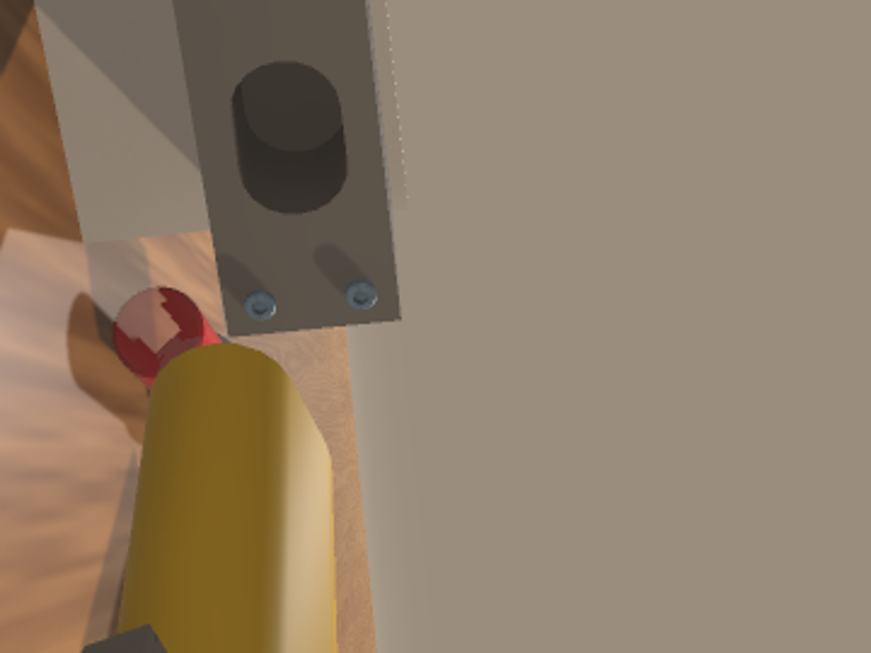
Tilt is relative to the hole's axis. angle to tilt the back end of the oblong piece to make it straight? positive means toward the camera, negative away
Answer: +2°
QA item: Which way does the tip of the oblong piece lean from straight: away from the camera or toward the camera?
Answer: The tip leans 2° toward the camera.
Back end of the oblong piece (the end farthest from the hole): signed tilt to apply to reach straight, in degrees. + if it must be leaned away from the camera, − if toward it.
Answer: -2°
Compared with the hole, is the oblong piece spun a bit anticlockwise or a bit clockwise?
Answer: anticlockwise
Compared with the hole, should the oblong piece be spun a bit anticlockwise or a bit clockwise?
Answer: clockwise
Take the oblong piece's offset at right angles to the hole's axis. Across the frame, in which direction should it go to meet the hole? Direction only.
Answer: right
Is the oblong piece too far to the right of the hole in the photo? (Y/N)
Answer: N
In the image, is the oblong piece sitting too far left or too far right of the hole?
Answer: Left
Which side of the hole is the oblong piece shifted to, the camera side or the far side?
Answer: The camera side, 0.8 mm.
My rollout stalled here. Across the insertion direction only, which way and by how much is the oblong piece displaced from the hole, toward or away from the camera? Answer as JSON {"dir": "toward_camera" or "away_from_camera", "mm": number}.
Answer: {"dir": "toward_camera", "mm": 0.8}
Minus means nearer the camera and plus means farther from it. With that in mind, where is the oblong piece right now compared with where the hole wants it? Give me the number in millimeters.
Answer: -0.8 mm
